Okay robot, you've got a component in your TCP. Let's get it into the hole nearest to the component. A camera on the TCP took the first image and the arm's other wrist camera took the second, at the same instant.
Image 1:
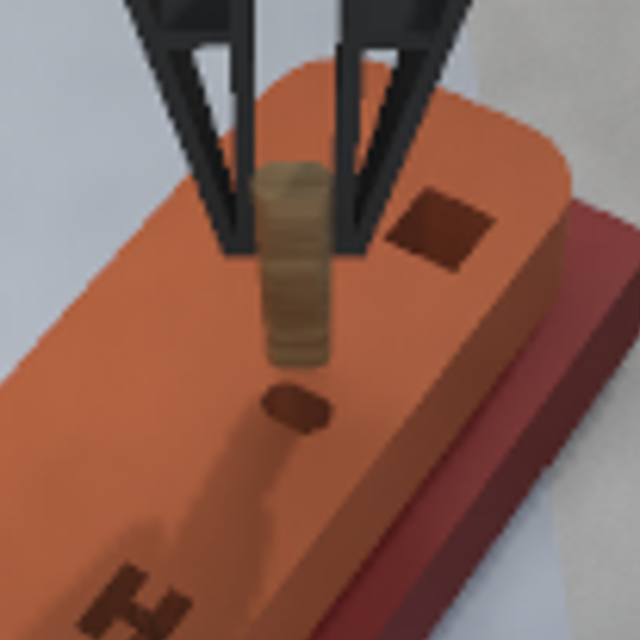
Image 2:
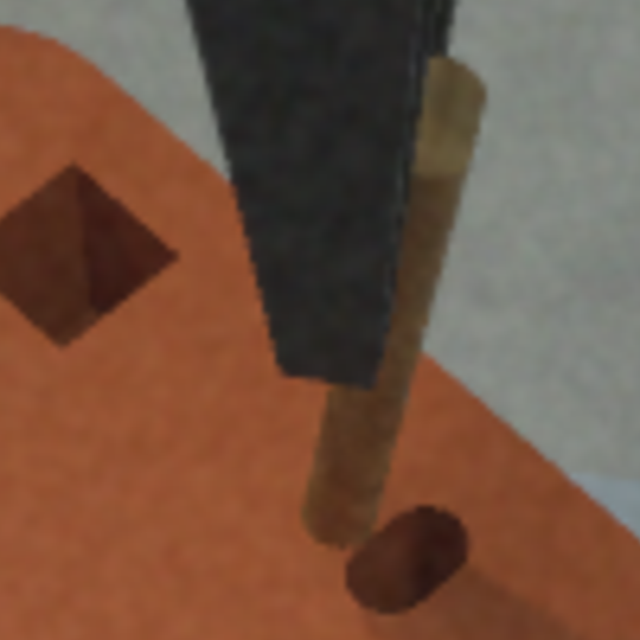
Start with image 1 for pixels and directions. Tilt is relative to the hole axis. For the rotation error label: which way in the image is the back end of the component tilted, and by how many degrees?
Right, 2°
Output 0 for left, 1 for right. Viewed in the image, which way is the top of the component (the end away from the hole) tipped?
1
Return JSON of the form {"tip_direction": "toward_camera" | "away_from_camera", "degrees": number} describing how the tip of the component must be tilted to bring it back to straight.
{"tip_direction": "toward_camera", "degrees": 7}
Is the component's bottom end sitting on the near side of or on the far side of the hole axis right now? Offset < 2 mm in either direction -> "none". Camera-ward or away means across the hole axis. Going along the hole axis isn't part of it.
Far side
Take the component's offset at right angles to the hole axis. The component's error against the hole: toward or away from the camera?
Away
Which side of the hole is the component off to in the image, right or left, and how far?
Right, 1 mm
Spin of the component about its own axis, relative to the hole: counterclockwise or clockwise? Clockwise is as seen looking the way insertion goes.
Counterclockwise
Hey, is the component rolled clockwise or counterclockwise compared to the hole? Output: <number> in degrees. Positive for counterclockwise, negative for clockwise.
35
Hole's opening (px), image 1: (297, 407)
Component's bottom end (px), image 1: (298, 351)
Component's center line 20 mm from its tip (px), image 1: (294, 250)
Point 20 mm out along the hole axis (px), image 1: (282, 292)
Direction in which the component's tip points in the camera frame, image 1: [0.03, 0.31, 0.95]
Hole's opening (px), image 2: (407, 559)
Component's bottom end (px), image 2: (343, 495)
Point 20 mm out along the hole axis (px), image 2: (416, 355)
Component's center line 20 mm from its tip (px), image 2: (397, 272)
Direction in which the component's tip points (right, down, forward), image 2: [-0.13, 0.38, 0.92]
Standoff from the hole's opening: 5 mm
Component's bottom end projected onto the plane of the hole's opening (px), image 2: (343, 540)
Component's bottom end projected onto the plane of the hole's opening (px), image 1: (301, 377)
